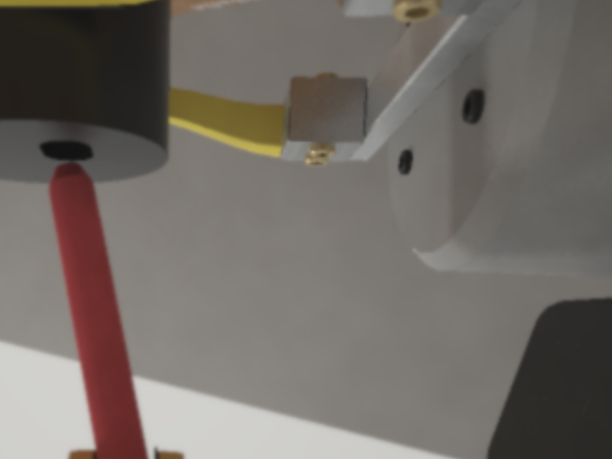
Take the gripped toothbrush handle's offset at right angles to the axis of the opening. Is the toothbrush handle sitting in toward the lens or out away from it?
out

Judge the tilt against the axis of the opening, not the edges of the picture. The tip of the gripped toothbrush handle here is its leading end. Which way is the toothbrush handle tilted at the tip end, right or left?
Left

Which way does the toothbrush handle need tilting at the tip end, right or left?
Right

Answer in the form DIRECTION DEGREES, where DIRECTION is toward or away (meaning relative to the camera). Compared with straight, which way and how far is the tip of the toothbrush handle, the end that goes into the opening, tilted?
away 15

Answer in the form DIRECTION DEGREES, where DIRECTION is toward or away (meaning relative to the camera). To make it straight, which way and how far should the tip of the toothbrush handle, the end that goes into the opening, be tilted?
toward 15

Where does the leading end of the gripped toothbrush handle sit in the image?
(68, 172)

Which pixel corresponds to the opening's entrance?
(66, 151)

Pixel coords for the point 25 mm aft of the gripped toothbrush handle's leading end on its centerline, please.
(93, 299)

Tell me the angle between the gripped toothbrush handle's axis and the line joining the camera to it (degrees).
63

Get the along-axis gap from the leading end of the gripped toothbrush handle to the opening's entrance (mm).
3

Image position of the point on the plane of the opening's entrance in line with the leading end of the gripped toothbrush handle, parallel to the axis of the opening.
(69, 155)
